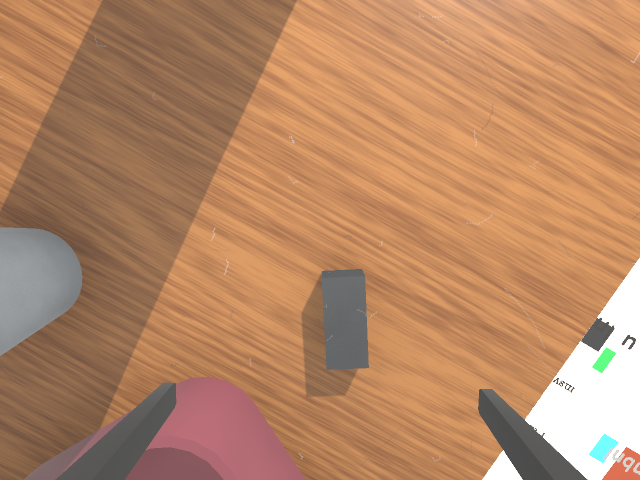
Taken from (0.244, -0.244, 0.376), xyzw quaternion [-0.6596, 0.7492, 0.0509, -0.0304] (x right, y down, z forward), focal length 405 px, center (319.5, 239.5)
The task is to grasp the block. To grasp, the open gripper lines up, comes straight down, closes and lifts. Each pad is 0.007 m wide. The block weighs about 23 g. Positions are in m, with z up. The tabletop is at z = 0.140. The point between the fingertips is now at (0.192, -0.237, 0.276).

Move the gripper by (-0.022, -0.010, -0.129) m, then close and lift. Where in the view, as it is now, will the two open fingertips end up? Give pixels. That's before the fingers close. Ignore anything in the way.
(281, 318) and (417, 321)

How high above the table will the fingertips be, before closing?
0.007 m

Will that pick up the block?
Yes
